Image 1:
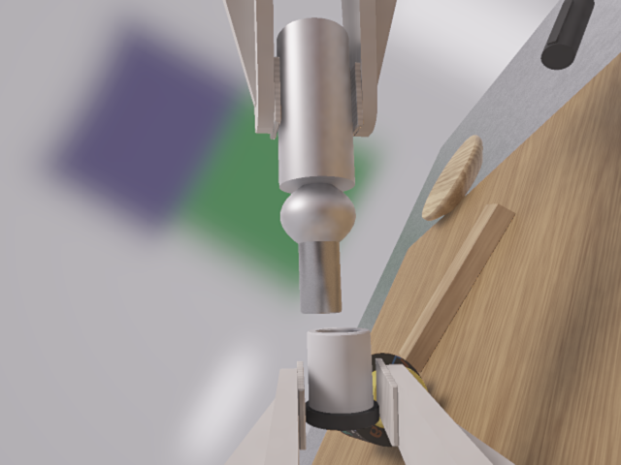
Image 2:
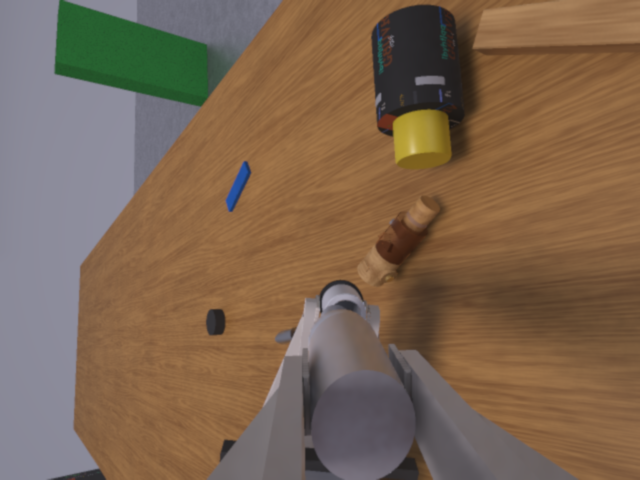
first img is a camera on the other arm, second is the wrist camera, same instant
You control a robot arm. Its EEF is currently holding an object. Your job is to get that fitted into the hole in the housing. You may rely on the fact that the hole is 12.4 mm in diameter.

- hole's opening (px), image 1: [338, 330]
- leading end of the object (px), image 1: [321, 312]
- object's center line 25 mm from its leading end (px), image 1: [318, 226]
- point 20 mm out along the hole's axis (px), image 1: [335, 260]
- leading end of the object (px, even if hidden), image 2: [334, 318]
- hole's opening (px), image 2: [345, 315]
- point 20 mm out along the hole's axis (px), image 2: [351, 329]
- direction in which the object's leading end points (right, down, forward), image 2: [-0.03, -0.09, 1.00]
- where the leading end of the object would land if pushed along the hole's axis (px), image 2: [334, 315]
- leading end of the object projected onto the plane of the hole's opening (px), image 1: [321, 331]
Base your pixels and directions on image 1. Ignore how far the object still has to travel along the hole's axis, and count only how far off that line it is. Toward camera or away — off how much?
1 mm toward the camera.
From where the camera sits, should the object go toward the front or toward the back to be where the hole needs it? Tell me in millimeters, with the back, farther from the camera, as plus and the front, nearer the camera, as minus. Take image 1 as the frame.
+1 mm
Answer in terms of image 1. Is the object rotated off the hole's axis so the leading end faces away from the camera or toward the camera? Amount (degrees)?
away, 1°
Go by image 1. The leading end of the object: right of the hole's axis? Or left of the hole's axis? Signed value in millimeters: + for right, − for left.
-5
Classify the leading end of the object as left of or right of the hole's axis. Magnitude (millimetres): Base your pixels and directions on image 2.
left, 5 mm
